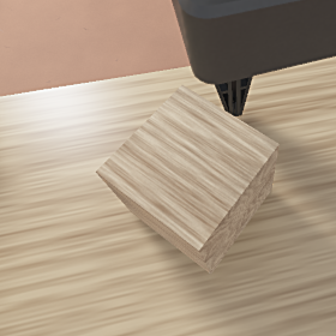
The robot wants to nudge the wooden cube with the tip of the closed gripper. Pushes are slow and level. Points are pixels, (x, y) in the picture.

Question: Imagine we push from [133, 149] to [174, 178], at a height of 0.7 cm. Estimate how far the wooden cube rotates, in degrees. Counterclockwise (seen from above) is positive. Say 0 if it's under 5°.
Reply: 0
